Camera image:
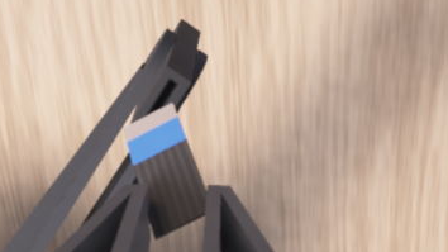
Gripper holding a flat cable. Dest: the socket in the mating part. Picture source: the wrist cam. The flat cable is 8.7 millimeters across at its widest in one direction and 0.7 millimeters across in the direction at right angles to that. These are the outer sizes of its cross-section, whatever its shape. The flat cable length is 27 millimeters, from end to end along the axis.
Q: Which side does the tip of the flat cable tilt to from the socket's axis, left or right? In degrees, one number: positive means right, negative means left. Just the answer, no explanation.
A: -19
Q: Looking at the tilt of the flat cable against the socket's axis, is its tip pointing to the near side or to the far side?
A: near side
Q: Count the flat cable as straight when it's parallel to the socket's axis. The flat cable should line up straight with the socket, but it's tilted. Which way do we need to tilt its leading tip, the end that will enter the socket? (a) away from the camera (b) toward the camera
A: a
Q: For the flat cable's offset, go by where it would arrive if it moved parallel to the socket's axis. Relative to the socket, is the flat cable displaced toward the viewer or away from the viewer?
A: Toward the viewer
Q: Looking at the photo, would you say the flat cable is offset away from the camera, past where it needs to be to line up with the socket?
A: No
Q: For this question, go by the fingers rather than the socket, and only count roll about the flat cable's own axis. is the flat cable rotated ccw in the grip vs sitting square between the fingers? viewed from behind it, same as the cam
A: yes
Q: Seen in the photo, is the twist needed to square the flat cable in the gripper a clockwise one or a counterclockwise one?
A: It's a clockwise twist.
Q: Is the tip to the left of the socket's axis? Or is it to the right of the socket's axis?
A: left
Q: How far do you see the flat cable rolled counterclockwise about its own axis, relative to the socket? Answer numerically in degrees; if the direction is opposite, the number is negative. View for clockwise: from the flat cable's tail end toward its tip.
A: -32
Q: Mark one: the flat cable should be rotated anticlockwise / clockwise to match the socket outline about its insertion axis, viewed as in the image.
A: anticlockwise
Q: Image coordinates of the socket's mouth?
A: (159, 105)
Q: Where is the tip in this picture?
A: (148, 117)
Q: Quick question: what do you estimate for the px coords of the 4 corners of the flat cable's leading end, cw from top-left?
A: (122, 128), (172, 102), (174, 105), (124, 131)
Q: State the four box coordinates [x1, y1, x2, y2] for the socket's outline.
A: [141, 79, 178, 130]
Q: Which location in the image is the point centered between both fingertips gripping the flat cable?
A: (178, 212)
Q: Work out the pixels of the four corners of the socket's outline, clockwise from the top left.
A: (170, 79), (178, 84), (148, 130), (141, 125)
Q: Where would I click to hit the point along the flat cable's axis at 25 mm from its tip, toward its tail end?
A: (181, 216)
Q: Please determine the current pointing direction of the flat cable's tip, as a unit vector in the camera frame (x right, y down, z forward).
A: [-0.26, -0.68, 0.69]
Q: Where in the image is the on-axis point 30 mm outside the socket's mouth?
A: (139, 174)
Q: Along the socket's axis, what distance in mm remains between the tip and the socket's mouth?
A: 11.8 mm
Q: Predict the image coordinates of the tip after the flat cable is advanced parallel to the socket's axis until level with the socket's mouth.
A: (155, 94)
